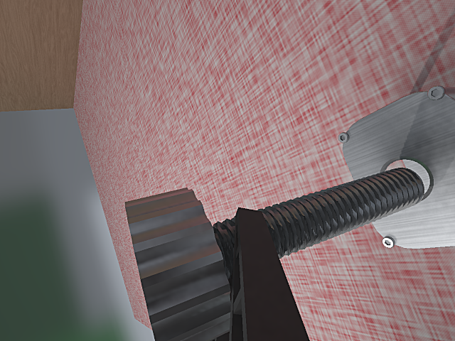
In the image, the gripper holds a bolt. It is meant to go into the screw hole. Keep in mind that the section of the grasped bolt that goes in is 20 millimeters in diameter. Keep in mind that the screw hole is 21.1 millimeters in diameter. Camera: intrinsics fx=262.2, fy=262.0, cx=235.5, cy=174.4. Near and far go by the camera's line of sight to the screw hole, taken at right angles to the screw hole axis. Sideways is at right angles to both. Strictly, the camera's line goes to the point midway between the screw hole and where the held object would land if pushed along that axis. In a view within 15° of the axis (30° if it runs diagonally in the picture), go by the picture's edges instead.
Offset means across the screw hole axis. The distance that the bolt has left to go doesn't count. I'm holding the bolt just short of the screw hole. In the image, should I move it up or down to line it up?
up
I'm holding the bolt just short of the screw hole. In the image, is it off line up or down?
down
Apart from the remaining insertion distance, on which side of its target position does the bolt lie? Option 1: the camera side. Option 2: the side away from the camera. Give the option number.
1
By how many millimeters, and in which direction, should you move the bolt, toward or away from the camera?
1 mm away from the camera
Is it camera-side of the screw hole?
Yes.
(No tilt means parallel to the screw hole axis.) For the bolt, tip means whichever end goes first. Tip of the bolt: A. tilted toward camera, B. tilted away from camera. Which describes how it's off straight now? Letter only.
A
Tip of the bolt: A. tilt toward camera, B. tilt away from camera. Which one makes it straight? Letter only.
B
